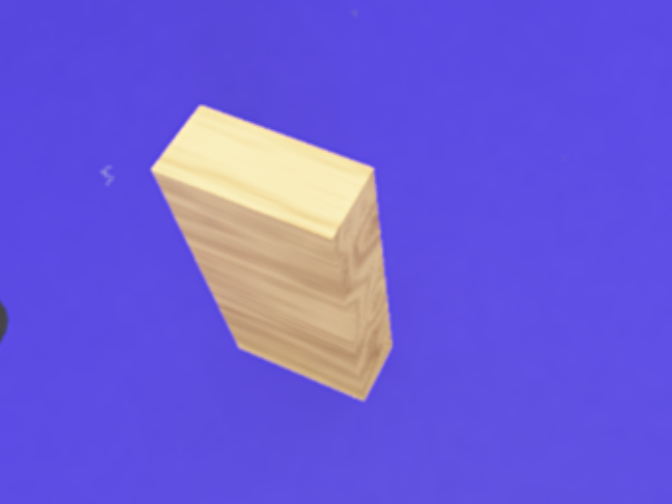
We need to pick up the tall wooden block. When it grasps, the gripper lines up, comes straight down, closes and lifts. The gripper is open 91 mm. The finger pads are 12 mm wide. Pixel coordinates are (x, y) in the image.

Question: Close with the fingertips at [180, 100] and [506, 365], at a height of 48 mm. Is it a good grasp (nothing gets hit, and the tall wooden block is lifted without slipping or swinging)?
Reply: No
